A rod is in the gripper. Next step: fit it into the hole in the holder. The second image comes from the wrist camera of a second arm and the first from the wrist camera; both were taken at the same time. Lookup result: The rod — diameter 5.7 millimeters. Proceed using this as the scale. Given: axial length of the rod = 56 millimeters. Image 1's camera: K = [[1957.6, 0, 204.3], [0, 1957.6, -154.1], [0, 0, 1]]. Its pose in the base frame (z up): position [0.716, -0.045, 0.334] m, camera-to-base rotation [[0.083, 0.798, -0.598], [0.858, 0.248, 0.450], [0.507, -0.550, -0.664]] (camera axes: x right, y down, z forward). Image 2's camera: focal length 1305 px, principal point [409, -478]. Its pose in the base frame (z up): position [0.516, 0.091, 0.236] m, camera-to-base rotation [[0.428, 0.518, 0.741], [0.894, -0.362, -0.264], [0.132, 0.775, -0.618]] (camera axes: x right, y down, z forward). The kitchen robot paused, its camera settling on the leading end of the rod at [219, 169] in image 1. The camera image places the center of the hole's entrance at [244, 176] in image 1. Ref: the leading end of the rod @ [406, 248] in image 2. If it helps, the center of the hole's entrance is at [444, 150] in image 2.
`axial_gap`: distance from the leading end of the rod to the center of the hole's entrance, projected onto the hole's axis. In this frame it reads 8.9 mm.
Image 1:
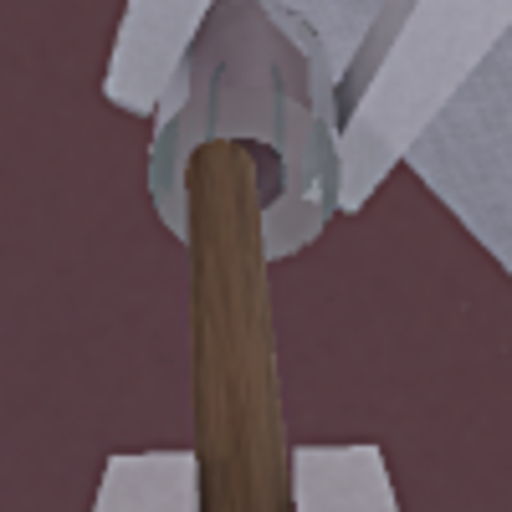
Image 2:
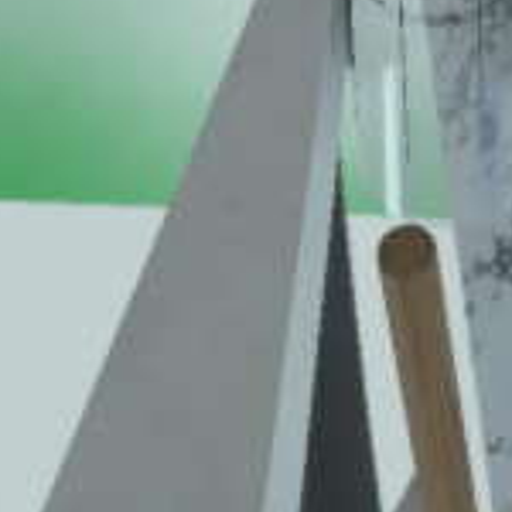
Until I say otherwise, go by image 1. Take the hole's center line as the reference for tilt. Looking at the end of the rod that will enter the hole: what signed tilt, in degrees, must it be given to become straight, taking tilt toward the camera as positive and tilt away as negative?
-4°
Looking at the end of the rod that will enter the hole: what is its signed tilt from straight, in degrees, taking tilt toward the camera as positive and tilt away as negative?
4°
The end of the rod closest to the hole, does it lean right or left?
It leans left.
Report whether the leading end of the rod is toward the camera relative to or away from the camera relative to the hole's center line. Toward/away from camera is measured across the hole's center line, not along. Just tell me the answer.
Toward
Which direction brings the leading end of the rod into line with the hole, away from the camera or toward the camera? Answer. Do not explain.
Away
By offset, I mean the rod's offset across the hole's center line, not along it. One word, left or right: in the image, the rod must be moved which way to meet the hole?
right
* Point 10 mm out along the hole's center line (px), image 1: [243, 225]
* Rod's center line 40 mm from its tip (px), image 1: [241, 464]
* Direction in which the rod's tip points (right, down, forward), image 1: [-0.03, -0.30, 0.95]
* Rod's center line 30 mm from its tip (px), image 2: [440, 452]
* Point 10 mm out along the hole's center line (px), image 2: [447, 229]
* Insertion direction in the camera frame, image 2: [-0.04, -0.93, -0.37]
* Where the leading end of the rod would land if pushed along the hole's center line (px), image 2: [402, 177]
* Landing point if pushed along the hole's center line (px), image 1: [222, 127]
